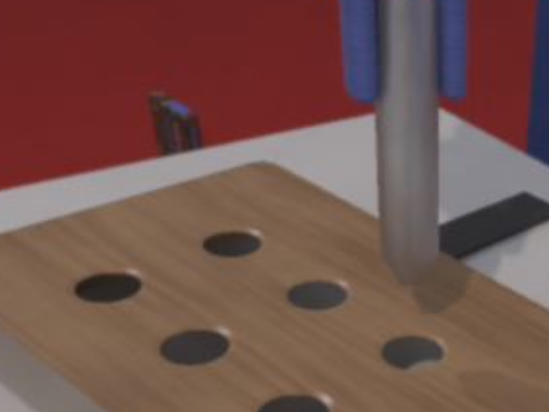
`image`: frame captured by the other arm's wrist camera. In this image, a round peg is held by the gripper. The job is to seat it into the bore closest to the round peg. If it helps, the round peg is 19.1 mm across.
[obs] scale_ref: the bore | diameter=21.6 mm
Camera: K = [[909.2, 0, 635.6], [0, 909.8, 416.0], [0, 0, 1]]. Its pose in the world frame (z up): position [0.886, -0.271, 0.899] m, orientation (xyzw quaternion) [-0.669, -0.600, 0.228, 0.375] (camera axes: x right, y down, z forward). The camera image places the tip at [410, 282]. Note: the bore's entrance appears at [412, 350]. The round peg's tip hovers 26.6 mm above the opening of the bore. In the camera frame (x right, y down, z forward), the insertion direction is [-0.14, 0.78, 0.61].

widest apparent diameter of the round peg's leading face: 22 px
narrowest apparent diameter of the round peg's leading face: 8 px
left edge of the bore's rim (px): [380, 350]
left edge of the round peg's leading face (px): [399, 282]
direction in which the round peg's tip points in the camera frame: [-0.10, 0.87, 0.48]
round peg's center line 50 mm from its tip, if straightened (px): [409, 139]
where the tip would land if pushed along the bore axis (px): [410, 347]
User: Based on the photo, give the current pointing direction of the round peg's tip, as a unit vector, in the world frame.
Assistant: [0.17, 0.01, -0.98]
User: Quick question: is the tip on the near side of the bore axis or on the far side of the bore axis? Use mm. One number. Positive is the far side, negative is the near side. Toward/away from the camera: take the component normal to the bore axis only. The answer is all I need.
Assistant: 1.7
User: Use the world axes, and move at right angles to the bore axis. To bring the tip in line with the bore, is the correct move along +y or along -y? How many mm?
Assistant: +y, 0.5 mm
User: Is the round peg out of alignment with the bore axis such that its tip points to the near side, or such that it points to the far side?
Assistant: near side
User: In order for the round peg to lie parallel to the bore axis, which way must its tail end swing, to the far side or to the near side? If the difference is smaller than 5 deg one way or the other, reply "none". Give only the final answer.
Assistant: near side
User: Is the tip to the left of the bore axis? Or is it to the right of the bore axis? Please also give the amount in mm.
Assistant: left, 0.5 mm
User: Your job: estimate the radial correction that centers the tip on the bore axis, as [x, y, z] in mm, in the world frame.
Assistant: [1.7, 0.5, 0.0]
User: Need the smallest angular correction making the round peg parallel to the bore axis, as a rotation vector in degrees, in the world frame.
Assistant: [-1, 10, 0]
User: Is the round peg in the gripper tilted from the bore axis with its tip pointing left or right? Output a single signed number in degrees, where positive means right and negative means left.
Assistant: 1
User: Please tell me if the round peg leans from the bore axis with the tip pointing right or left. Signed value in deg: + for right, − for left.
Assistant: 1
